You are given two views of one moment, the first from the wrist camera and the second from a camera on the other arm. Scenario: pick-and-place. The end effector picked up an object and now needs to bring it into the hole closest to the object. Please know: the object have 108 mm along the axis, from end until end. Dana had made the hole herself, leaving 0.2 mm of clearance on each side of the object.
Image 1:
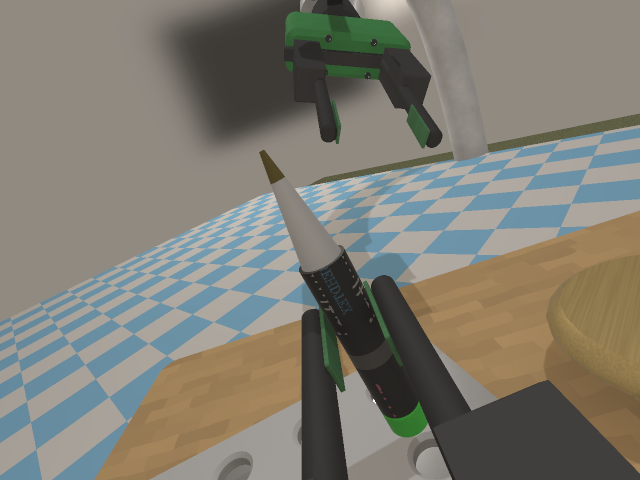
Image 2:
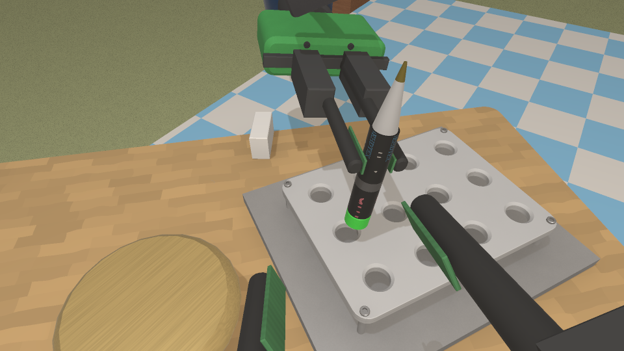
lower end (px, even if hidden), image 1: [409, 419]
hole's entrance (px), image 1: [433, 454]
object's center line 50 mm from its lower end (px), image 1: [352, 315]
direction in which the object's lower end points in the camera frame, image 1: [0.45, 0.84, 0.31]
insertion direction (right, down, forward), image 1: [0.33, 0.89, 0.31]
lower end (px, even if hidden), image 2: [356, 221]
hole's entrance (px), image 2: [346, 230]
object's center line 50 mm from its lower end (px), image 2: [374, 161]
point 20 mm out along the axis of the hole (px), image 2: [348, 211]
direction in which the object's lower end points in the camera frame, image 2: [-0.12, 0.73, 0.67]
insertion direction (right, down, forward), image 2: [0.01, 0.71, 0.71]
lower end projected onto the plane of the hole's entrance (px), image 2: [354, 235]
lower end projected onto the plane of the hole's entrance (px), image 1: [418, 447]
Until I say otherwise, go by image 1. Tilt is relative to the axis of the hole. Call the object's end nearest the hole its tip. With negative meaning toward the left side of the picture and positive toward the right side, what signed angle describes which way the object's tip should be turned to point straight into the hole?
-7.8°
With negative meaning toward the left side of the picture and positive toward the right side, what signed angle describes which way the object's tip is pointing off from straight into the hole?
+7.8°
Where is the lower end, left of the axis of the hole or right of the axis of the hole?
left
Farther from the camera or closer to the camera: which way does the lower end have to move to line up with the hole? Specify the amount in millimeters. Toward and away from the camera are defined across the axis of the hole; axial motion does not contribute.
closer, 4.2 mm
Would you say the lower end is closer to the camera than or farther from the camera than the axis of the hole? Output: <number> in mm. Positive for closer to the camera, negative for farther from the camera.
-4.2
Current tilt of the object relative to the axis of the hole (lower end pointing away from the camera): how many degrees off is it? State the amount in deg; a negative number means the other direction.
1.3
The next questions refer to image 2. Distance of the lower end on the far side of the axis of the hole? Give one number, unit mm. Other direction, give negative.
-2.7
